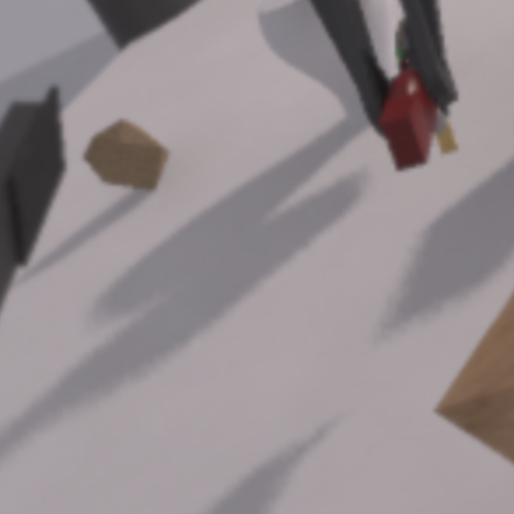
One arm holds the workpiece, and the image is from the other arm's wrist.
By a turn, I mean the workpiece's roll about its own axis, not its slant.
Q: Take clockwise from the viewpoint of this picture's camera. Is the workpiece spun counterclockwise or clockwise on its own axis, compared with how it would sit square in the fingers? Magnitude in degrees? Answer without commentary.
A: 11° clockwise
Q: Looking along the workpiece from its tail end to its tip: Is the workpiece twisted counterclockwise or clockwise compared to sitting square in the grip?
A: counterclockwise
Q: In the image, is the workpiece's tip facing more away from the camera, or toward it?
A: toward
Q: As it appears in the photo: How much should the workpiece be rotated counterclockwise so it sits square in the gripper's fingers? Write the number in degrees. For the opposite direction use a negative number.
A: 11
